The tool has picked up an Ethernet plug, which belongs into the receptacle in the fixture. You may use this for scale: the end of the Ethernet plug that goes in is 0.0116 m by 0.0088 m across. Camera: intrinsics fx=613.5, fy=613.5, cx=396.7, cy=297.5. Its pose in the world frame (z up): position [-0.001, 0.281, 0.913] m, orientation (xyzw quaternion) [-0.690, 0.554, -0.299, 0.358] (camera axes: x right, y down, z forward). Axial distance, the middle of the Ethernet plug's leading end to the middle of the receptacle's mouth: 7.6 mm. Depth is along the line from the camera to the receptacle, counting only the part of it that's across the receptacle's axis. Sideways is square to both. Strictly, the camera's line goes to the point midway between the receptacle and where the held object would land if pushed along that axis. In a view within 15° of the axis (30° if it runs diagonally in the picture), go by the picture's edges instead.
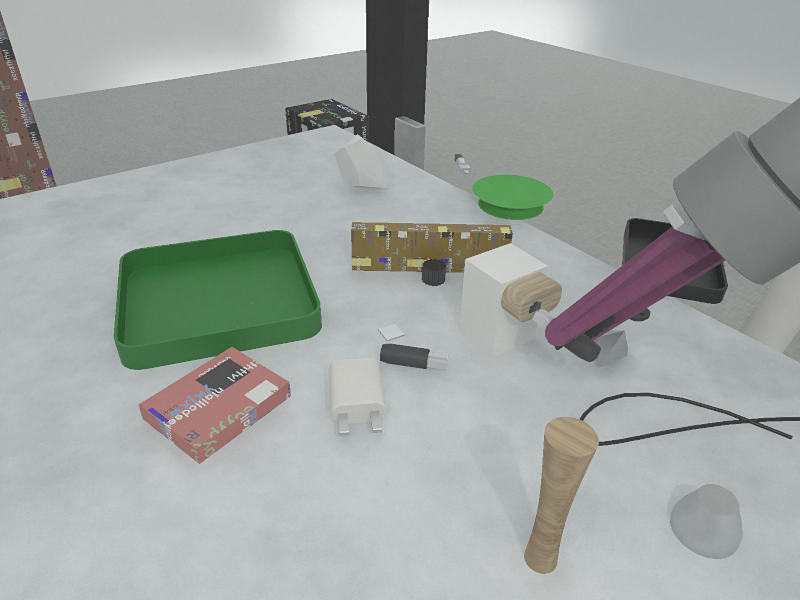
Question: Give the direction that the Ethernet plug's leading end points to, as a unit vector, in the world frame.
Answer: [0.70, 0.72, 0.00]
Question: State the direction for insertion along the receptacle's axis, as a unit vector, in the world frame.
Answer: [0.70, 0.72, 0.00]
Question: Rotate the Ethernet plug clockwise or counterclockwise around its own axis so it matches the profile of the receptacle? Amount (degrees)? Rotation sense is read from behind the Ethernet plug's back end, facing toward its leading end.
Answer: Can't tell exactly from this view: probably between 16 degrees counterclockwise and 44 degrees counterclockwise. I'd look again from closer, or from another side.
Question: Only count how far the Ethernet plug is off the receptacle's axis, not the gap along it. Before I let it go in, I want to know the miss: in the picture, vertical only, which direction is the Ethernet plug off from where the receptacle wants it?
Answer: Down
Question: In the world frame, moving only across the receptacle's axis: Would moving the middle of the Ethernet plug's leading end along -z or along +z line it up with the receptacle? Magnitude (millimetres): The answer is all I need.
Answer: 1 mm +z
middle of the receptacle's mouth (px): [535, 307]
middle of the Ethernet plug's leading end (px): [538, 315]
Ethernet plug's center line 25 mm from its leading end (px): [563, 333]
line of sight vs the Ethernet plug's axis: 58 degrees
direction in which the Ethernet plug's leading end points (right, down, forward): [-0.55, -0.48, 0.68]
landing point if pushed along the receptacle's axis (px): [531, 310]
